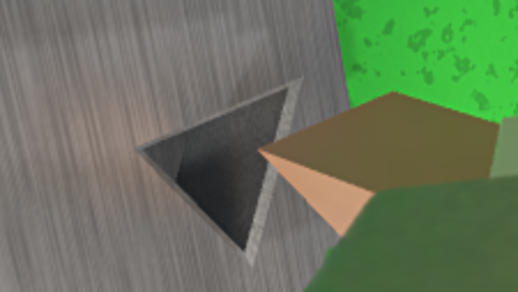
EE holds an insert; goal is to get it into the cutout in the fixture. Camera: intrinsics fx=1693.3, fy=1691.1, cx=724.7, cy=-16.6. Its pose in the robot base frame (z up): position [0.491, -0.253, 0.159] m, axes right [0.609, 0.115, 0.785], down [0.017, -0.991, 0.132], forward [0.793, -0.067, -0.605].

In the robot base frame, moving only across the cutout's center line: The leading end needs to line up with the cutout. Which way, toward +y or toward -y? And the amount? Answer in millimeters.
-y, 1.5 mm

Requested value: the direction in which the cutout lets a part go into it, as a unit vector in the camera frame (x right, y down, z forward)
[-0.79, -0.13, 0.61]

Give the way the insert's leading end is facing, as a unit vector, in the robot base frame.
[0.06, 0.02, -1.00]

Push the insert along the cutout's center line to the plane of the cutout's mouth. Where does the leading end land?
[282, 146]

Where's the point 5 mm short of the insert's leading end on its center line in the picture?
[365, 173]

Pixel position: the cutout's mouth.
[232, 164]

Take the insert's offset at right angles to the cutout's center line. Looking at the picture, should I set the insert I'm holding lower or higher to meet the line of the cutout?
lower

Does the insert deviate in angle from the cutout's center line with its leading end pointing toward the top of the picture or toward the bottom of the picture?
up

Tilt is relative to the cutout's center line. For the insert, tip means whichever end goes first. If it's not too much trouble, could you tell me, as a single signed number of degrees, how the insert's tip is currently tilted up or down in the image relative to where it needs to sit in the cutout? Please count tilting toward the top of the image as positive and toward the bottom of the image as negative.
+2°

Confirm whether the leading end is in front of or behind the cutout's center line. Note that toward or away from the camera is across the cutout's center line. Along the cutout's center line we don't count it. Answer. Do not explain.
behind

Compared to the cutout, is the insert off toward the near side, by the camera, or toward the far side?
Toward the far side, 5.3 mm.

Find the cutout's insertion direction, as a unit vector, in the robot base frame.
[0.00, 0.00, -1.00]

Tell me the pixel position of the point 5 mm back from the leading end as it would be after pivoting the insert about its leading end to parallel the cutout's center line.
[367, 172]
